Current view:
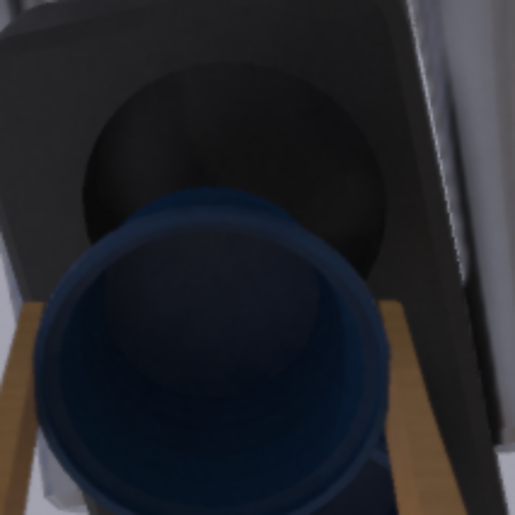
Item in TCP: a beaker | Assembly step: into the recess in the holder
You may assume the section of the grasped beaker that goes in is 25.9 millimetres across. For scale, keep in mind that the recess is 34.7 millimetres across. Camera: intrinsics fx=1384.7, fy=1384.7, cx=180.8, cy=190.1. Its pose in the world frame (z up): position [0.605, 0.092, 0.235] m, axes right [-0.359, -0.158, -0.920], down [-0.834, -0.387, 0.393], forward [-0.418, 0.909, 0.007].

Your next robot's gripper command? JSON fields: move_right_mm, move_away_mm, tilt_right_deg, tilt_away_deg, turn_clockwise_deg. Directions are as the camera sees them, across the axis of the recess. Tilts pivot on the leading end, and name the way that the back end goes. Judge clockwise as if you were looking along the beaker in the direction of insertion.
{"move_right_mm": -0.2, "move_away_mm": -8.1, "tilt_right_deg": -6, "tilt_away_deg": 4, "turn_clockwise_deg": 0}

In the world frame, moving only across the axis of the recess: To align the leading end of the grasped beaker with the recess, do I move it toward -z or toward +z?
-z

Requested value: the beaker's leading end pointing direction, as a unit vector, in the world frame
[-0.14, 0.98, -0.14]

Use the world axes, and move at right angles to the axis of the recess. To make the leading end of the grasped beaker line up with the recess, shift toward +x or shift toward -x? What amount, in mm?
+x, 7 mm

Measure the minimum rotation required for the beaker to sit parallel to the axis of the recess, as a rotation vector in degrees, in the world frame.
[-7, -1, 0]

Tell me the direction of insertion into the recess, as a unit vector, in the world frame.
[-0.14, 0.96, -0.25]
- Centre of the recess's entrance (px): (232, 209)
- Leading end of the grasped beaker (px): (210, 296)
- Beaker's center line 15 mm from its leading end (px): (211, 354)
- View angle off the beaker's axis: 23°
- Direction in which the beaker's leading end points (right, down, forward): [0.02, -0.32, 0.95]
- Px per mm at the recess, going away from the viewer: 8.2
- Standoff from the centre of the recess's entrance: 7 mm
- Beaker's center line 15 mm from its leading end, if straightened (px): (194, 359)
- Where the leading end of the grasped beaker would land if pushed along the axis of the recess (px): (217, 272)
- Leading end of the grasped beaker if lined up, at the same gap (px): (226, 231)
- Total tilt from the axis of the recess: 7°
